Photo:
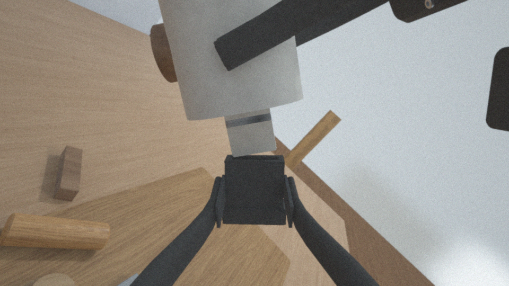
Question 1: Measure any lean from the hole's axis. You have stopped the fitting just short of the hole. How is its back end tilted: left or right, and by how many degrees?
Left, 11°

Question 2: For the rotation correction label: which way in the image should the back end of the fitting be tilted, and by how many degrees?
Right, 11°
